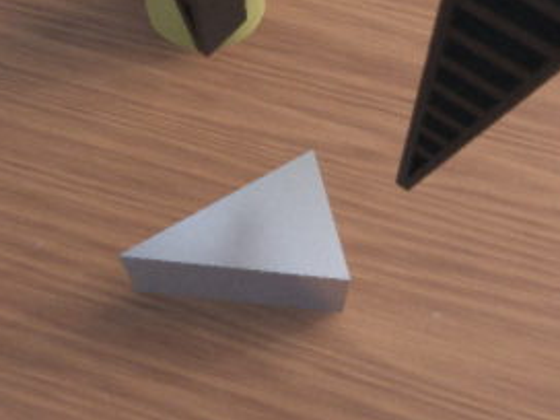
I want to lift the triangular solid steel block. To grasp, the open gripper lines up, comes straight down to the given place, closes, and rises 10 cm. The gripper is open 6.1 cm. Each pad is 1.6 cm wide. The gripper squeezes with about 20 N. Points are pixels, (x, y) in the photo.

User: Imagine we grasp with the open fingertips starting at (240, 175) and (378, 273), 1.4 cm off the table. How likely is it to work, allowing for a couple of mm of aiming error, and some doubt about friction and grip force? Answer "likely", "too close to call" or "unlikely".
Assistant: too close to call
